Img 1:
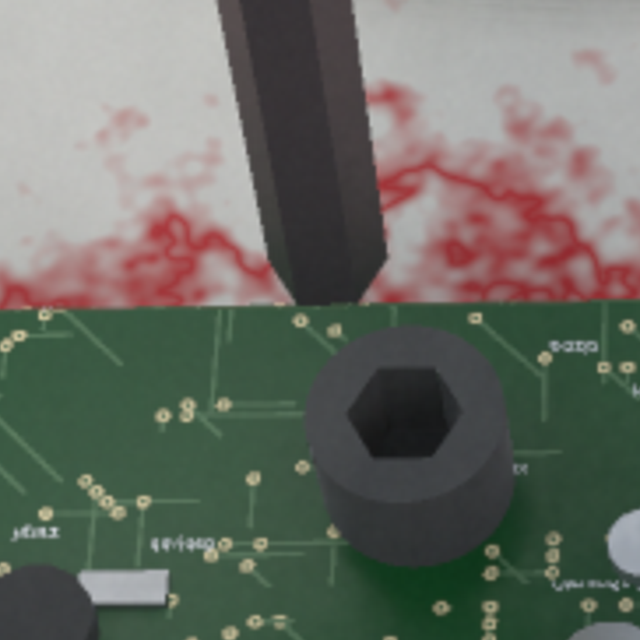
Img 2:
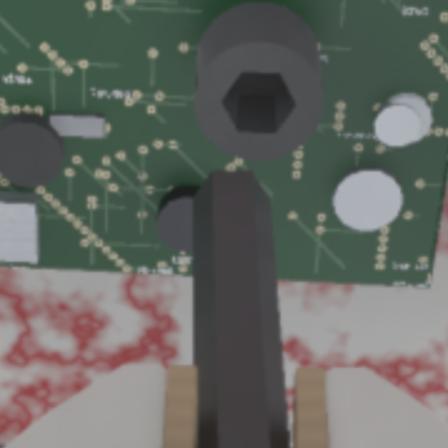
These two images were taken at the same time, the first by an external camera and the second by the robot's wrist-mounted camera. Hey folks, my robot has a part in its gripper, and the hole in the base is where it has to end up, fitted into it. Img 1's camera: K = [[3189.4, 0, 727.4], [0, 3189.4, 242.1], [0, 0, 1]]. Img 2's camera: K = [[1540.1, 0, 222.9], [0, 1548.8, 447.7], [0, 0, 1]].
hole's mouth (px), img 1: x=404, y=412
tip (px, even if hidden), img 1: x=329, y=264
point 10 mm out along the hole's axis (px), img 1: x=388, y=336
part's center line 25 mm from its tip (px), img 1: x=286, y=14
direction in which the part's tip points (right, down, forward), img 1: [-0.02, 0.53, 0.85]
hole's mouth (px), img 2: x=258, y=103
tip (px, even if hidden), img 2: x=231, y=197
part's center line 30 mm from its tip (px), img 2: x=239, y=395
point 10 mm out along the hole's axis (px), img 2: x=259, y=151
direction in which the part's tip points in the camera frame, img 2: [-0.02, -0.62, 0.79]
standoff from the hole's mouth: 18.7 mm
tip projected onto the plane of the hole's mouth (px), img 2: x=233, y=101
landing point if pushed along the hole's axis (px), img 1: x=364, y=413
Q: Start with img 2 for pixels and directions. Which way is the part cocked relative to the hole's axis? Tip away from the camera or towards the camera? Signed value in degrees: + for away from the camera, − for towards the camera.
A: 1
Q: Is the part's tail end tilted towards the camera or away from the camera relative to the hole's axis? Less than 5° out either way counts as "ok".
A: ok
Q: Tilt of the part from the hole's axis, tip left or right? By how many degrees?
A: left, 2°
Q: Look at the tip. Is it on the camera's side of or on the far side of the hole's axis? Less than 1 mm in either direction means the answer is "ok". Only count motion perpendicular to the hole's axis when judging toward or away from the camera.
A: ok
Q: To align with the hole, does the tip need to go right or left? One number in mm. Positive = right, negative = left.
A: 2.6
